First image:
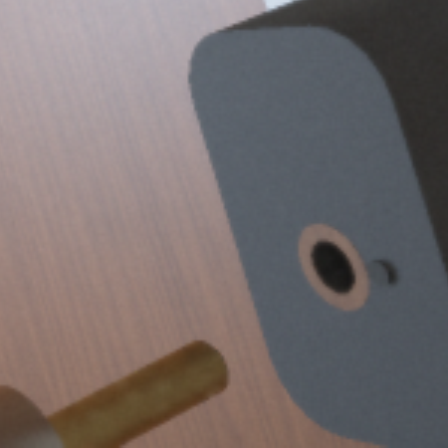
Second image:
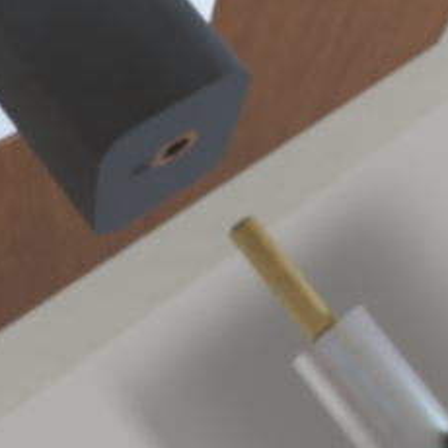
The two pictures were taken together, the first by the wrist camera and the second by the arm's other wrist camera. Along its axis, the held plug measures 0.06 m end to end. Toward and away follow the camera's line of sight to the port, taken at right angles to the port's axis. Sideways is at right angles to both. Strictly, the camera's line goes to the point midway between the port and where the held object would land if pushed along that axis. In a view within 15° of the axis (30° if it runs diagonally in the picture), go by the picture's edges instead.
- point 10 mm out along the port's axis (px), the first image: (242, 313)
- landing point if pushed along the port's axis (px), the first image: (343, 295)
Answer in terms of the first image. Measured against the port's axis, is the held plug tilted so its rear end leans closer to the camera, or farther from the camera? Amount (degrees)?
0°
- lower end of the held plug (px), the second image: (240, 224)
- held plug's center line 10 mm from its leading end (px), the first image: (113, 415)
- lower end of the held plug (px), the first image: (214, 363)
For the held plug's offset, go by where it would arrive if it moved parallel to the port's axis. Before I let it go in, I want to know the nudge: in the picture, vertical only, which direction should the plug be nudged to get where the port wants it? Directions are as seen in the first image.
Up
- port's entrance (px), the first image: (333, 266)
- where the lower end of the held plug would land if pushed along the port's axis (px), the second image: (175, 141)
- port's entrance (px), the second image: (174, 148)
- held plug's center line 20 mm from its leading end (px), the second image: (336, 347)
